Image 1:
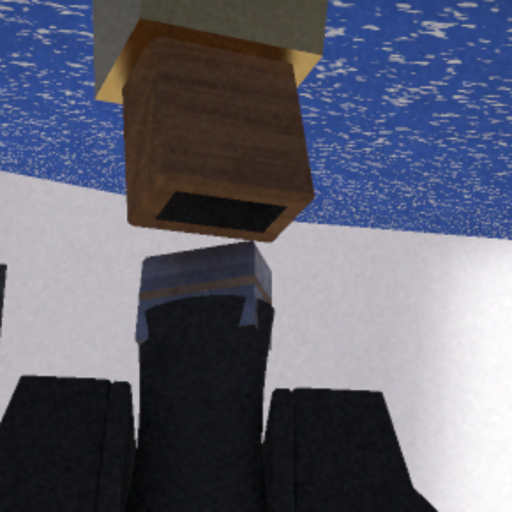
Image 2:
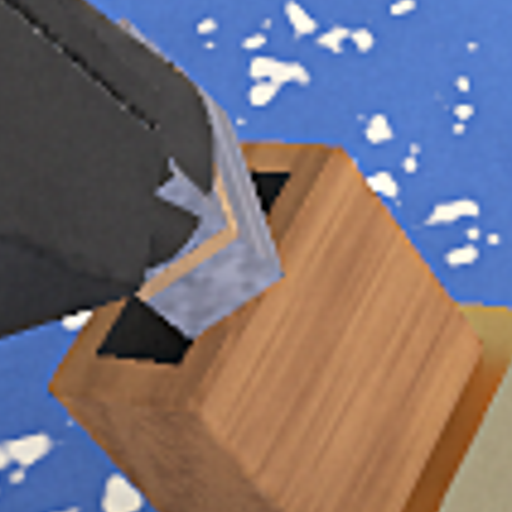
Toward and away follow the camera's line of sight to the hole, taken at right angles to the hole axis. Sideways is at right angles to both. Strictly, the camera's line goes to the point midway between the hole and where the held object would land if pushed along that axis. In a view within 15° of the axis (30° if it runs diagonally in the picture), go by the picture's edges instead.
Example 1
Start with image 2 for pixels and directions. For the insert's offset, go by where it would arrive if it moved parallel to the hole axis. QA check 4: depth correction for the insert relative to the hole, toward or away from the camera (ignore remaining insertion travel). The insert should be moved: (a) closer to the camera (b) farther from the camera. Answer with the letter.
b

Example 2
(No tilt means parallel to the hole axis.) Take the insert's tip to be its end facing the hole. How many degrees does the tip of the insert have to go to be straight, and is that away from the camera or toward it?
3°, toward the camera

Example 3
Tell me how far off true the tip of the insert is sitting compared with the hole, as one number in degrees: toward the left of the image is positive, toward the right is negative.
-8°

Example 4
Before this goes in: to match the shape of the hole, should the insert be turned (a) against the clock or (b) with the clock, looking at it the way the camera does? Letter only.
b

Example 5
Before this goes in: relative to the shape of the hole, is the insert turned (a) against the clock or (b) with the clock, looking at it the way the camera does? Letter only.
a

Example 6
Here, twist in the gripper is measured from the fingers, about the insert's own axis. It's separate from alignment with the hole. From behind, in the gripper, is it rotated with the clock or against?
against

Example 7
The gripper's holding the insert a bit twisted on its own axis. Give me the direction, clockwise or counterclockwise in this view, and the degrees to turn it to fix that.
Clockwise, 21°

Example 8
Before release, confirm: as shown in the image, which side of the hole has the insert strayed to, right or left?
Right
